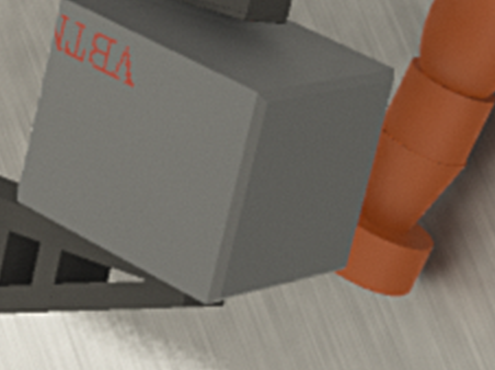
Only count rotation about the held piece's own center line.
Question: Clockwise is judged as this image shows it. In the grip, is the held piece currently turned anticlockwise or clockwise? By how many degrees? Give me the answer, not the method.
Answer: Anticlockwise, 9°
